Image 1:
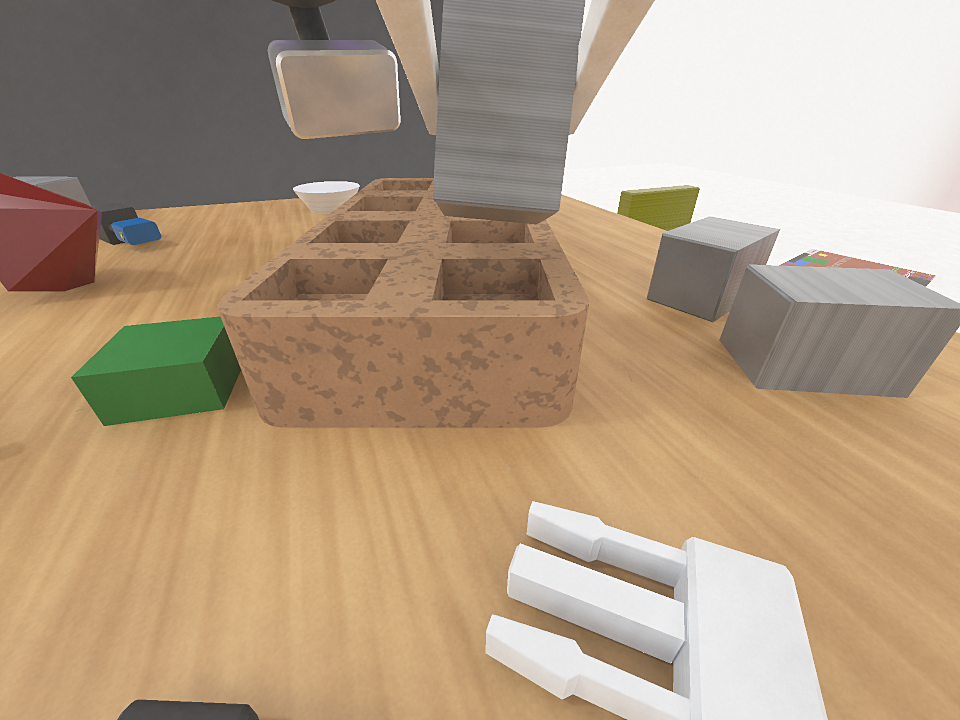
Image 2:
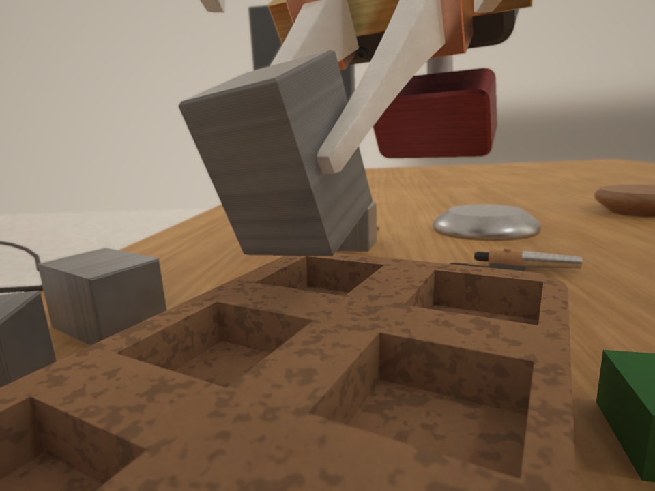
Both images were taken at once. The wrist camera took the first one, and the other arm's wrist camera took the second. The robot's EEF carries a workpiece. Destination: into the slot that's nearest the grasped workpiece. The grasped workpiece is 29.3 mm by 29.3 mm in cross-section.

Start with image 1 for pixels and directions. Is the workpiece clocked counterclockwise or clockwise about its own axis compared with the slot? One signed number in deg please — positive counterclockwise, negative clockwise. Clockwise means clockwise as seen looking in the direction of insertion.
0.0
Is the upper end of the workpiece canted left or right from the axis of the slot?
right
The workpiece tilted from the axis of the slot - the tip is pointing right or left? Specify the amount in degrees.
4.3 degrees left
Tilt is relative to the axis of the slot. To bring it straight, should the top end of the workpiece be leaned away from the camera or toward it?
Lean it 19.4 degrees toward the camera.
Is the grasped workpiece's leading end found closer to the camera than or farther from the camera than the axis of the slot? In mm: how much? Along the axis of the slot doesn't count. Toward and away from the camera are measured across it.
5.3 mm farther
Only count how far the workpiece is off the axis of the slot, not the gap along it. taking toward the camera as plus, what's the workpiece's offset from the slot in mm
-5.3 mm
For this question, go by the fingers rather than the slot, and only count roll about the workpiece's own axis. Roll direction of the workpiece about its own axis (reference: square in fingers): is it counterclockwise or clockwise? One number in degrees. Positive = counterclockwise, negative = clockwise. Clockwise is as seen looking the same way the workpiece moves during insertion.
0.8
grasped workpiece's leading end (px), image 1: (493, 215)
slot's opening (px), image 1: (492, 277)
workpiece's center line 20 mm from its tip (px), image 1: (500, 132)
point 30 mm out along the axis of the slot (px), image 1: (494, 156)
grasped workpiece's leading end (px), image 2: (310, 229)
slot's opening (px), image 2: (322, 273)
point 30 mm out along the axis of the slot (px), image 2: (317, 177)
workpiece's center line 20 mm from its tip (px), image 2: (289, 166)
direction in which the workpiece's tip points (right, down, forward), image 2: [0.27, 0.84, 0.47]
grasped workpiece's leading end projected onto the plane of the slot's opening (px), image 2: (313, 278)
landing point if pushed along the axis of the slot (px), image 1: (492, 270)
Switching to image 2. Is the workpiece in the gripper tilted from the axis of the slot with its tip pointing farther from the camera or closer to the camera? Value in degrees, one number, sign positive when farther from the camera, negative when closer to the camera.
14.3
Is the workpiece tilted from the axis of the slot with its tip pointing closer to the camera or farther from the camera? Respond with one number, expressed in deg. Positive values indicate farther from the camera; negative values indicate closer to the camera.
14.3
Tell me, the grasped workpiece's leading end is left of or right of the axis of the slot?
left
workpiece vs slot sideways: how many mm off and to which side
2.8 mm, left
